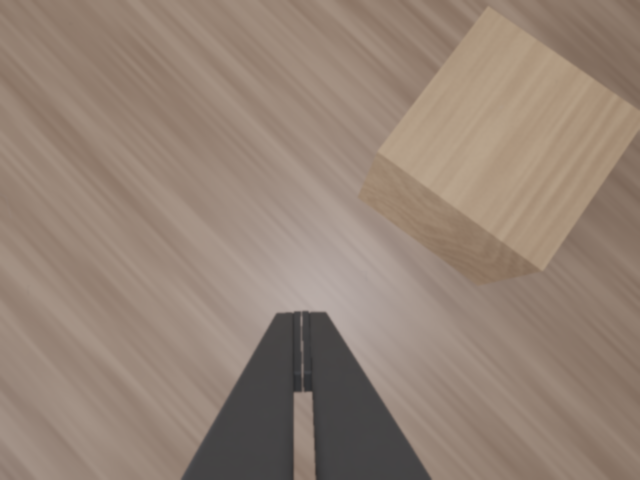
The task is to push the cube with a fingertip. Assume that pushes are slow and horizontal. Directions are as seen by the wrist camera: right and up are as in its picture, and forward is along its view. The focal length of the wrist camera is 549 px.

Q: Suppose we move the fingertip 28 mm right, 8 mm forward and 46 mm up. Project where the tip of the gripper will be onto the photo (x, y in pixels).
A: (395, 164)

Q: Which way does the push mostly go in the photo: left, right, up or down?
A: up

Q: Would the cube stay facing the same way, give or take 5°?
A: No

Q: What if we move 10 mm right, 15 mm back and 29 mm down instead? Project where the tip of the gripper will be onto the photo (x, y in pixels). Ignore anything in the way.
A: (337, 437)
